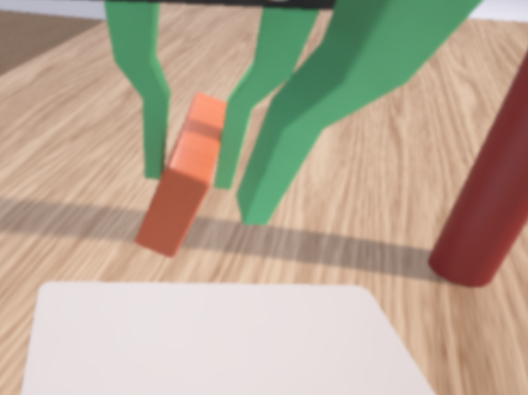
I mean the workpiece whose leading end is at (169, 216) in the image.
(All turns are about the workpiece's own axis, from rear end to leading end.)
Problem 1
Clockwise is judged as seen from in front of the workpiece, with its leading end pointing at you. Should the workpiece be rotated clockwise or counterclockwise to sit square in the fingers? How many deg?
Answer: counterclockwise, 16 deg
